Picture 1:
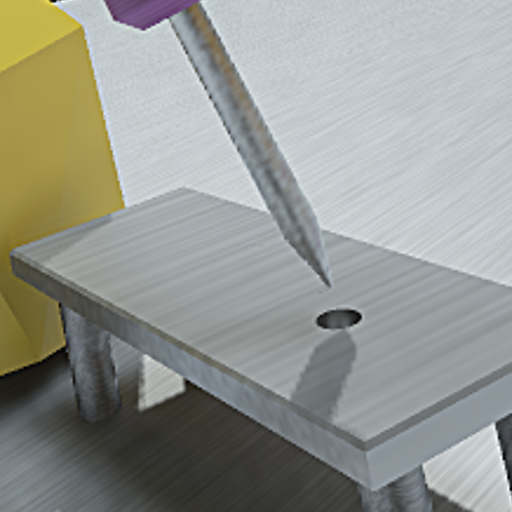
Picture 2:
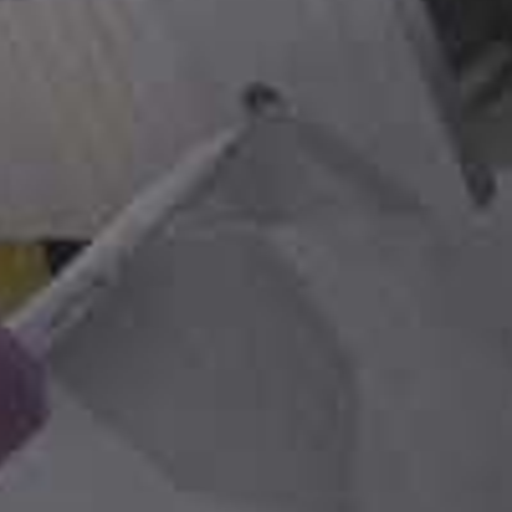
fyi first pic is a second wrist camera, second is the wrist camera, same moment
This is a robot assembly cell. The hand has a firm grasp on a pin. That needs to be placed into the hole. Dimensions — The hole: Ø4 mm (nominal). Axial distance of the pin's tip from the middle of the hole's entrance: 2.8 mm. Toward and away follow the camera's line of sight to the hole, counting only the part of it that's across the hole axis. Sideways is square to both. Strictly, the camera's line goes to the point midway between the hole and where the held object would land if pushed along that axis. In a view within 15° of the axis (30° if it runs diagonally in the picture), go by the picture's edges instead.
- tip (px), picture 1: [331, 285]
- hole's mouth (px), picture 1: [338, 318]
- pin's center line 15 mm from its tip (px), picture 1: [243, 120]
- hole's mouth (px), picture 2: [263, 105]
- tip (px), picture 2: [245, 124]
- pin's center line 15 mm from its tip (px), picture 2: [113, 253]
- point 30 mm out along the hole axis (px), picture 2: [14, 312]
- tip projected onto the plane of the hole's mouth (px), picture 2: [265, 106]
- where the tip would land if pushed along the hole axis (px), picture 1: [338, 319]
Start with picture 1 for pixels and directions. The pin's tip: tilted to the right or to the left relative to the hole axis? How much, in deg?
17° right
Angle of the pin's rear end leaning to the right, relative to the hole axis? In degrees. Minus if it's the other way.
-17
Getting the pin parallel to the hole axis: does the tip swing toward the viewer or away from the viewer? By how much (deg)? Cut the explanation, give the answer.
5° away
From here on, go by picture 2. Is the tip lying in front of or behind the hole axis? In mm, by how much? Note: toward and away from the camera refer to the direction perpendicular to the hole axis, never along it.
0.1 mm in front
